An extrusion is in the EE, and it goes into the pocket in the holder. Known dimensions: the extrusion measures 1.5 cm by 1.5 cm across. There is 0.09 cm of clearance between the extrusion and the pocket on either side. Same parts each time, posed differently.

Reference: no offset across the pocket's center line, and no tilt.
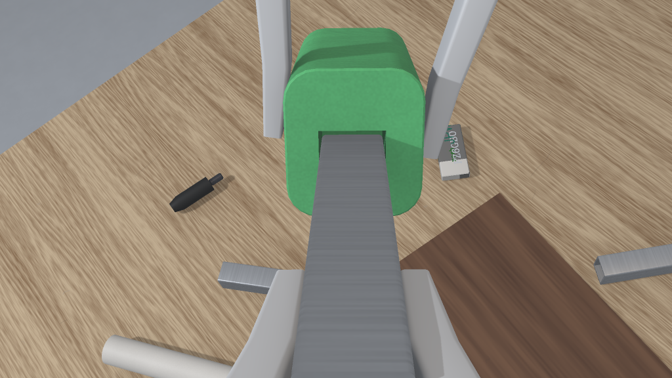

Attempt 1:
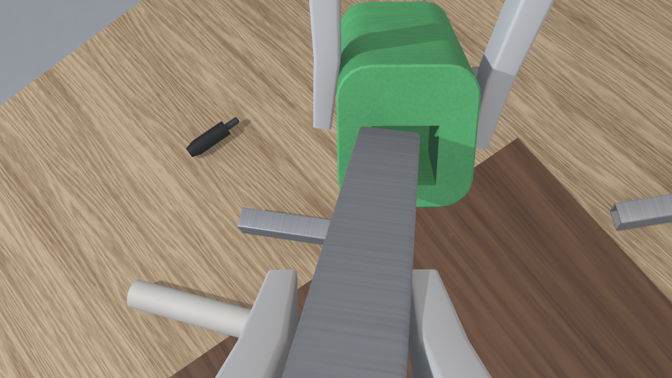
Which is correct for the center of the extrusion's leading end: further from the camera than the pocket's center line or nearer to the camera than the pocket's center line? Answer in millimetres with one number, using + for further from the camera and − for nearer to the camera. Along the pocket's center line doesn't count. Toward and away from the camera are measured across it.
-1.0

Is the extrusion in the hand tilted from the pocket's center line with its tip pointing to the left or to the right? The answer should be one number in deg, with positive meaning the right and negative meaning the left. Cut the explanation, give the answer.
+6

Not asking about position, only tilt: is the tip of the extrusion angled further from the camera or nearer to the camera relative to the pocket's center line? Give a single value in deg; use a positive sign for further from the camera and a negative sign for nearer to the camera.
+6
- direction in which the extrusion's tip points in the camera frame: [0.13, -0.40, 0.91]
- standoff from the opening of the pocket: 1.6 mm

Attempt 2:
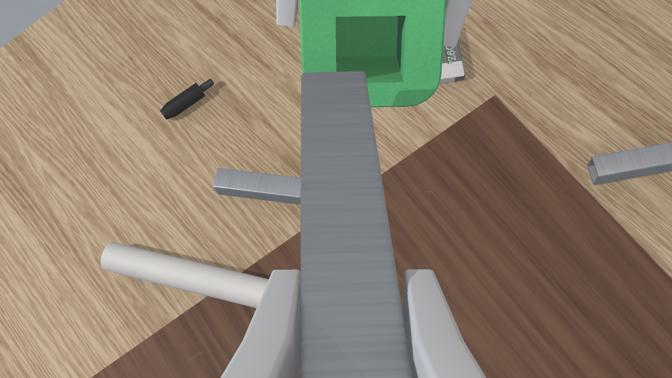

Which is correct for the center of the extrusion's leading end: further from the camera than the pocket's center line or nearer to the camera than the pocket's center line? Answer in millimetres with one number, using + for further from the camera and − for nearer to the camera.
+8.2

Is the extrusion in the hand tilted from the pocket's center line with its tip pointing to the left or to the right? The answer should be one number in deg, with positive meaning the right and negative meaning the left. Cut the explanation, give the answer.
-1

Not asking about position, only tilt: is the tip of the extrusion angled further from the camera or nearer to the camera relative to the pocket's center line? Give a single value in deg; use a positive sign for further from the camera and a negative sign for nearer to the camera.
-8
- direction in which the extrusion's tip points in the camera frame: [-0.04, -0.61, 0.79]
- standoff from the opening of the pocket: 9.5 mm

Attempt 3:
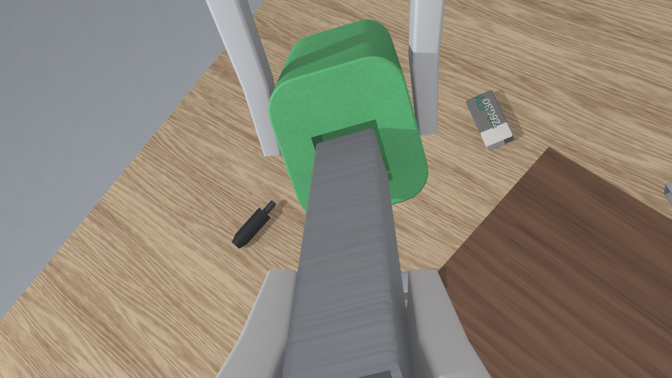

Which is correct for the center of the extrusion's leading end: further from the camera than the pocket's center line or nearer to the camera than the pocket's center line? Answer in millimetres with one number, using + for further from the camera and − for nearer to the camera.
+0.6

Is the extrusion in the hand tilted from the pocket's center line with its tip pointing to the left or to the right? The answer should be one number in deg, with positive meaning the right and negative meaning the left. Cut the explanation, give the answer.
0

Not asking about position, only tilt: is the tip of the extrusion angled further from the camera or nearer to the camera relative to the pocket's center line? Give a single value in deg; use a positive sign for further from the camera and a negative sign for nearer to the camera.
0
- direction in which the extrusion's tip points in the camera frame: [0.02, -0.38, 0.93]
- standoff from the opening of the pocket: 1.5 mm

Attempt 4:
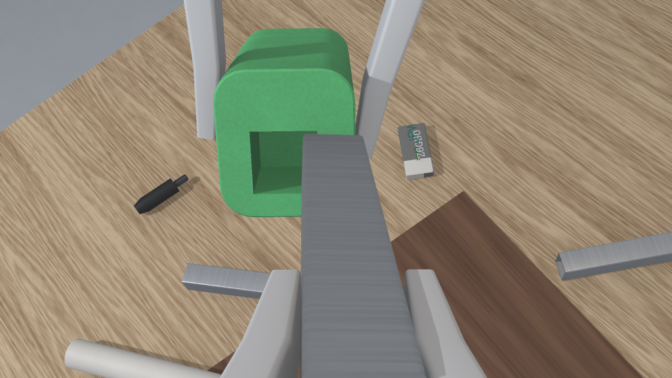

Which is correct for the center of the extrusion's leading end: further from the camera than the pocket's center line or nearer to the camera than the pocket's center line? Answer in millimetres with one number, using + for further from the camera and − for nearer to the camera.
-1.5

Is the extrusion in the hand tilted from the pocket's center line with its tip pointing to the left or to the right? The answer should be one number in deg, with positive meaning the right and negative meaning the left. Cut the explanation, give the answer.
-2
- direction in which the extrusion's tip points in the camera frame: [-0.04, -0.38, 0.92]
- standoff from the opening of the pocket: 1.0 mm

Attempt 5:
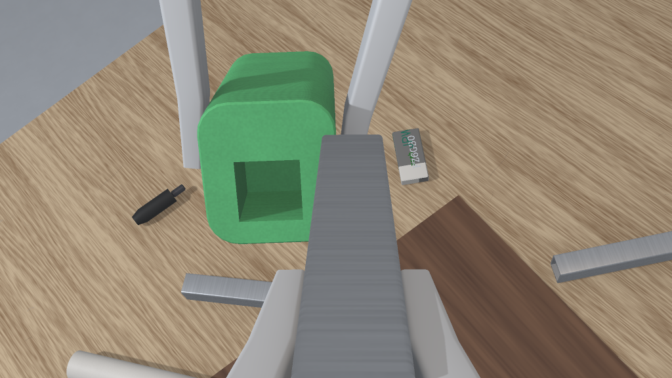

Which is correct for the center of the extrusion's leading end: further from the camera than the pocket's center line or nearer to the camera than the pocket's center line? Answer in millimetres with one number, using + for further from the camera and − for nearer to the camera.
-9.8

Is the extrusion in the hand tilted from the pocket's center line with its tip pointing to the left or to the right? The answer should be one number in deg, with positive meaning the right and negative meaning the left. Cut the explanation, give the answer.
+2

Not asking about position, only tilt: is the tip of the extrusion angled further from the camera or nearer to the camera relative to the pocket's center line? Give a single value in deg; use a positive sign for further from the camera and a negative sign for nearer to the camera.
0
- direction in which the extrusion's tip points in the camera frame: [0.02, -0.38, 0.93]
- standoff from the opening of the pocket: 1.9 mm

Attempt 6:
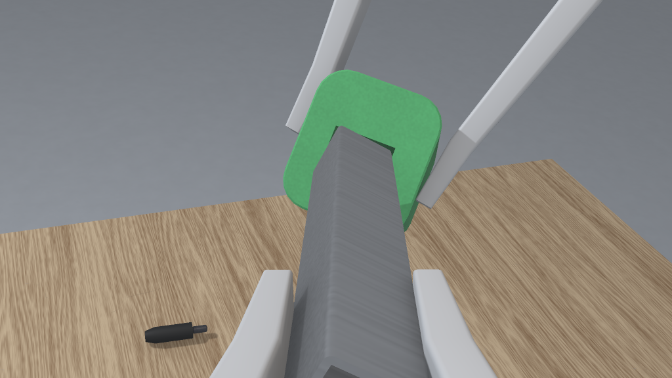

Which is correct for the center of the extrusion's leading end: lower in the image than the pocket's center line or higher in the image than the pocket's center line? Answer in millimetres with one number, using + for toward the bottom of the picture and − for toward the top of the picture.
-0.1

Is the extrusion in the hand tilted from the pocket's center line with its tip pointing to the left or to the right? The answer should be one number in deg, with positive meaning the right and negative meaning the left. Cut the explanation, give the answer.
-5

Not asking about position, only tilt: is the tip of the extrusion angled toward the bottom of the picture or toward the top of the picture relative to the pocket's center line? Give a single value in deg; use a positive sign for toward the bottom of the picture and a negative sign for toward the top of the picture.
-27
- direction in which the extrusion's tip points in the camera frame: [0.02, -0.38, 0.93]

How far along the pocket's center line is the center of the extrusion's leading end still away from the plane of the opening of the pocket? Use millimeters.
Unclear when looking along the axis: about 0 to 12 mm. A look from the side would help.
